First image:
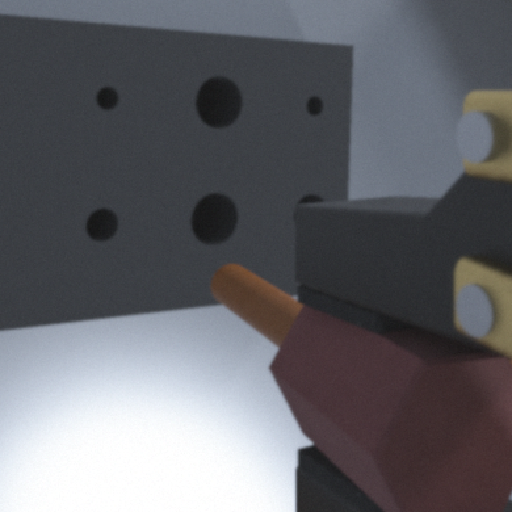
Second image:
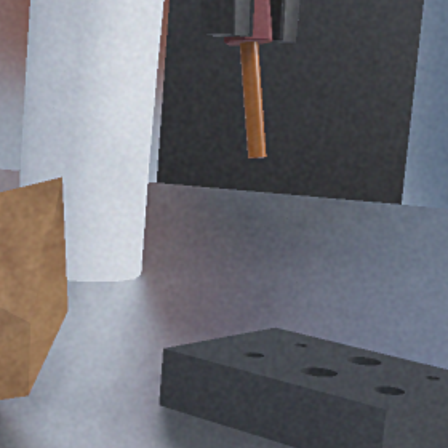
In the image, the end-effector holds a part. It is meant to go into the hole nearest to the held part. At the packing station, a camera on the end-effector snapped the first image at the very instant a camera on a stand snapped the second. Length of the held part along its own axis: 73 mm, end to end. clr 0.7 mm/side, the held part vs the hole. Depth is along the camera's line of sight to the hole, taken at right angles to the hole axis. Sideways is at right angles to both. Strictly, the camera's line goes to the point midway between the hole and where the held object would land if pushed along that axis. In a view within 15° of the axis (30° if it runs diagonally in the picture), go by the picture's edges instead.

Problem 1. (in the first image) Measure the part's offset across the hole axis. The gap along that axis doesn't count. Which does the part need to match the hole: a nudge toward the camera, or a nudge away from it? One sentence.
It needs a nudge away from the camera.
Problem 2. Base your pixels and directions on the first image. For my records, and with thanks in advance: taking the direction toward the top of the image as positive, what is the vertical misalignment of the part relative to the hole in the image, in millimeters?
-2 mm
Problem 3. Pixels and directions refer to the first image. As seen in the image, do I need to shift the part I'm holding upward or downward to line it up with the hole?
upward
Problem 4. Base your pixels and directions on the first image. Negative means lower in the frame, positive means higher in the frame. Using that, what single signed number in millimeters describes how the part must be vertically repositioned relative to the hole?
+2 mm
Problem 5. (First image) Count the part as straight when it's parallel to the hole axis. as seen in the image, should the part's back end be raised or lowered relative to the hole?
it should be raised.
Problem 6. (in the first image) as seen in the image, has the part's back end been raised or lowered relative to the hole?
it's been lowered.
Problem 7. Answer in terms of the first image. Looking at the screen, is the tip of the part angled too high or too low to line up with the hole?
Too high
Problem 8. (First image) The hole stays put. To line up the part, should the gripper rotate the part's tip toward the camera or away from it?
Rotate the tip 10° toward the camera.
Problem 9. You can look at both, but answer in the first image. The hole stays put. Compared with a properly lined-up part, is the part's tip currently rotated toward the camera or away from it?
The tip is rotated 10° away from the camera.
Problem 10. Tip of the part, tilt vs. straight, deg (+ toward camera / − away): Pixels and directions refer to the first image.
-10°
